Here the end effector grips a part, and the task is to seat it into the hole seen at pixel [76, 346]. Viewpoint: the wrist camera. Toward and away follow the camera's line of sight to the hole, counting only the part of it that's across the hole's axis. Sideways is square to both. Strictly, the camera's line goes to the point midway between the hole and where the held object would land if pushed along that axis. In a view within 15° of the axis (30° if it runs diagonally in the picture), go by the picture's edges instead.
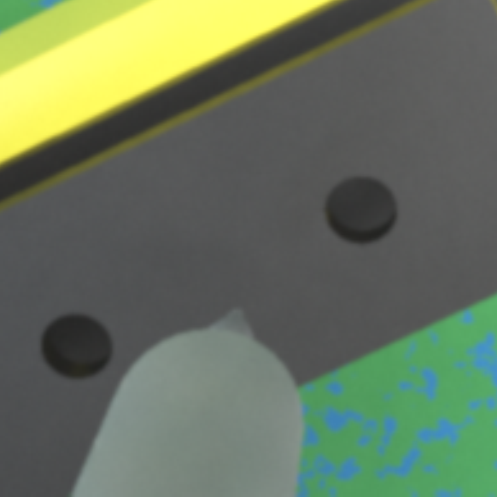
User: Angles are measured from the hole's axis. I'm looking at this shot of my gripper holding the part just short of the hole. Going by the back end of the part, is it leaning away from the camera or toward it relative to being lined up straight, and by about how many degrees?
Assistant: Toward the camera, 12°

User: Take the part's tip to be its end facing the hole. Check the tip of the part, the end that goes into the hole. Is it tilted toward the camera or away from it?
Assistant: Away from it

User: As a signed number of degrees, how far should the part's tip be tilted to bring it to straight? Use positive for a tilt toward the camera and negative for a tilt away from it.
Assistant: +12°

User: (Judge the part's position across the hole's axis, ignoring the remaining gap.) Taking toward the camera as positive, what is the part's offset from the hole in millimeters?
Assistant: 10.8 mm

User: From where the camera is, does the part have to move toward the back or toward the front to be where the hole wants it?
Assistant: back

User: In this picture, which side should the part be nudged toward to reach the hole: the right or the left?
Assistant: It should be nudged toward the left.
